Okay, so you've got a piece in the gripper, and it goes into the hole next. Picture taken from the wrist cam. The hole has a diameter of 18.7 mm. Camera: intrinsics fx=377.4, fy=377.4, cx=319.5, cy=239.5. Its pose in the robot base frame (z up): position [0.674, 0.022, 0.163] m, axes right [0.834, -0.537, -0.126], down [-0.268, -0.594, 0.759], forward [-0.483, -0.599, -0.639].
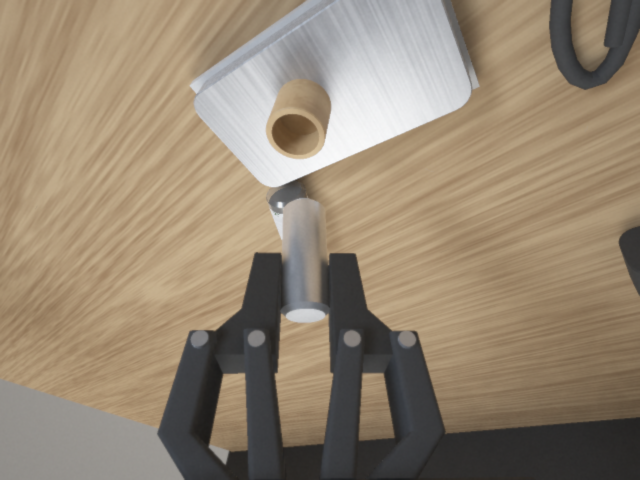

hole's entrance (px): (295,135)
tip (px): (304,208)
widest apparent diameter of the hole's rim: 49 px
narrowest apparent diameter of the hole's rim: 40 px
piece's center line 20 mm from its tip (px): (304,255)
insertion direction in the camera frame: [0.13, -0.76, 0.64]
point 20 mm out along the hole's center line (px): (285,168)
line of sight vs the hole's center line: 36.0°
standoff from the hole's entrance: 25.3 mm
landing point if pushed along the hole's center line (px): (313,165)
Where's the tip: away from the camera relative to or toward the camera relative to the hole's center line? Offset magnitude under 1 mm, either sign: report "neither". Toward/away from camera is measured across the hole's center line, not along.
away
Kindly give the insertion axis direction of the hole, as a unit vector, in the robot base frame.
[0.00, 0.00, -1.00]
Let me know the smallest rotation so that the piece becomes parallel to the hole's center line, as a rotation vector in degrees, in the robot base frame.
[-12, -3, 0]
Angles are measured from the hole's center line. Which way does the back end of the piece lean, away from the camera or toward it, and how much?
Away from the camera, 6.3 degrees.
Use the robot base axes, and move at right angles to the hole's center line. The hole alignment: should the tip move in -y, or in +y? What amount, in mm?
15.5 mm +y
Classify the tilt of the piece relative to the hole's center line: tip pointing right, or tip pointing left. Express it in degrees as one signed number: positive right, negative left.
-10.8
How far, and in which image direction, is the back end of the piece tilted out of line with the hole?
10.8° to the right
